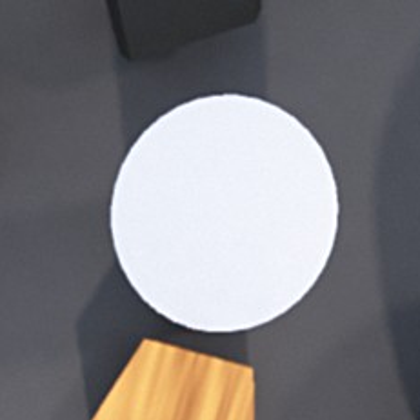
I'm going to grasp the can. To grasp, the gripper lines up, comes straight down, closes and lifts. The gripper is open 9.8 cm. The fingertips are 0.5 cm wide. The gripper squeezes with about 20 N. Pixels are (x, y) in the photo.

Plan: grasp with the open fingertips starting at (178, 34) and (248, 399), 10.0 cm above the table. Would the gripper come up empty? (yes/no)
no
